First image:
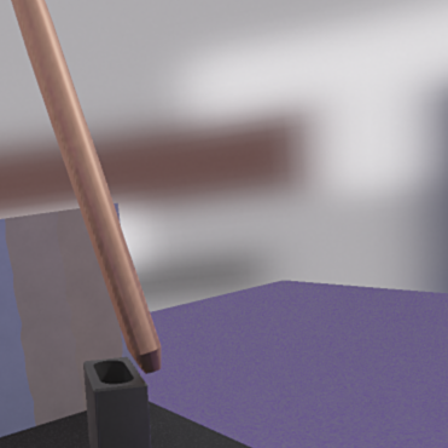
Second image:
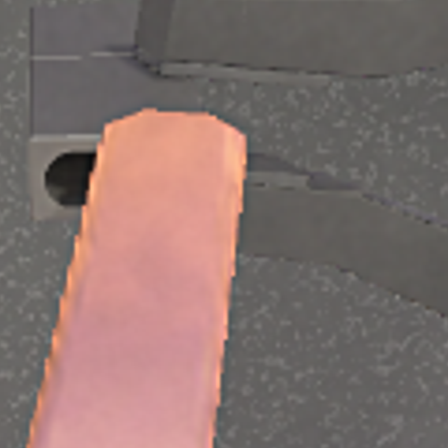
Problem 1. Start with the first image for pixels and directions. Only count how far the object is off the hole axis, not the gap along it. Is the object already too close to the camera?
Yes
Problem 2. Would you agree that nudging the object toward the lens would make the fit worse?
Yes
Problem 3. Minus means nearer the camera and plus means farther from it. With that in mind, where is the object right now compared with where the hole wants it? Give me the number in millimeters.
-5 mm
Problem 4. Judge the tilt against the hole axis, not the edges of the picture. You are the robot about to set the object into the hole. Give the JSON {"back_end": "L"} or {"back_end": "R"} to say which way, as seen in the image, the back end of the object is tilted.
{"back_end": "L"}
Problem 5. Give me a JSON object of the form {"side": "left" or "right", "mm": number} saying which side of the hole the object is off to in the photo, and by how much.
{"side": "right", "mm": 7}
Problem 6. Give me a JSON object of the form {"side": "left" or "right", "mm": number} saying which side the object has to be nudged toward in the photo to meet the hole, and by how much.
{"side": "left", "mm": 7}
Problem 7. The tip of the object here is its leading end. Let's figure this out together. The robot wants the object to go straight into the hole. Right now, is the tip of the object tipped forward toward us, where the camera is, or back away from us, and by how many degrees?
Forward toward us, 6.5 degrees.
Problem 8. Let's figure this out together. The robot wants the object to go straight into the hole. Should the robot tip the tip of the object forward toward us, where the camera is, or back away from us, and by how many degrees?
Back away from us, 6.5 degrees.
